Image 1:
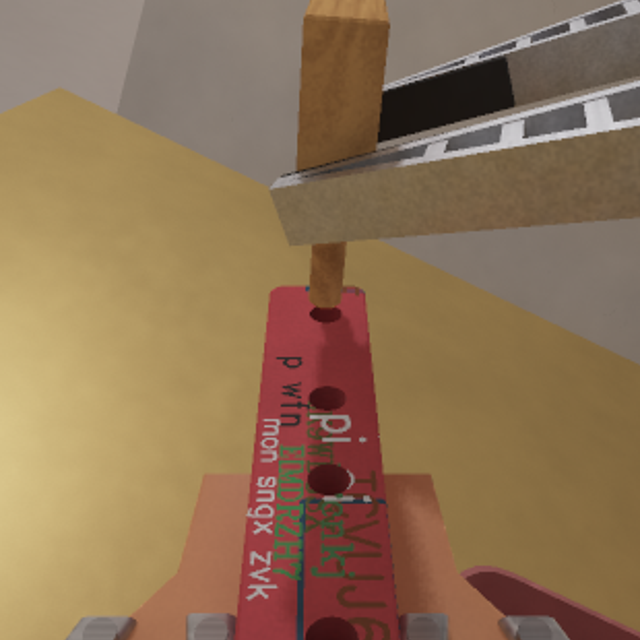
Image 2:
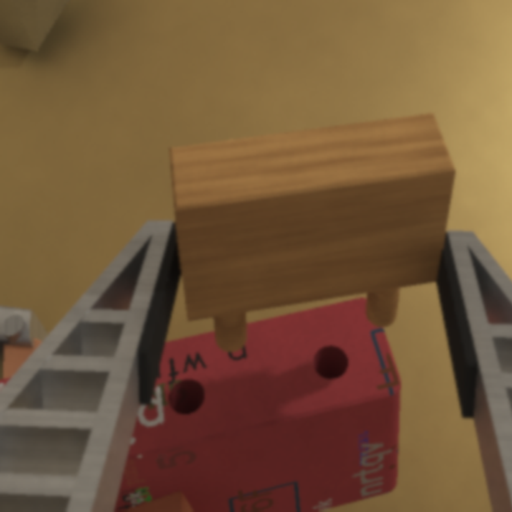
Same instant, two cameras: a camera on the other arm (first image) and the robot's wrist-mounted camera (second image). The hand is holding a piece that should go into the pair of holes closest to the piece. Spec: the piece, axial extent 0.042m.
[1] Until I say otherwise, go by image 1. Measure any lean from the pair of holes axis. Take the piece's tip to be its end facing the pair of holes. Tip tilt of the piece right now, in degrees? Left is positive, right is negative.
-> +4°

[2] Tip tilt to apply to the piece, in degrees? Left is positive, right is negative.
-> -4°

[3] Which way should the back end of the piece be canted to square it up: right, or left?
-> It should be canted left.

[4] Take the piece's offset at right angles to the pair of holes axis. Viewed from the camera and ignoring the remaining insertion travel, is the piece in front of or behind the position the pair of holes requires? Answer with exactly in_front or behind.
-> behind

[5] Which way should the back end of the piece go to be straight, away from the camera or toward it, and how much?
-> Toward the camera, 2 degrees.

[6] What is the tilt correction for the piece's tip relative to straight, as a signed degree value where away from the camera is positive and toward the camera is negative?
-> +2°

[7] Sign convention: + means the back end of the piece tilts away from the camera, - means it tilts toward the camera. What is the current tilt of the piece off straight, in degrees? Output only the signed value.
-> +2

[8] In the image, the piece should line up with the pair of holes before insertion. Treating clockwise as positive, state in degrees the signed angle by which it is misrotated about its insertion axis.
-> +3°

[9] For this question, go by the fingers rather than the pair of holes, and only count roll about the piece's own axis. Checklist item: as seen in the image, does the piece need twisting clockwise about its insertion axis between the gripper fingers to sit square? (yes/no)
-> Yes

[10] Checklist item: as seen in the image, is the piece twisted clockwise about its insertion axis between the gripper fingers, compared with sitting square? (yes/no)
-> No

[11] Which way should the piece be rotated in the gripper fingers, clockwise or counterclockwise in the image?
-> Clockwise
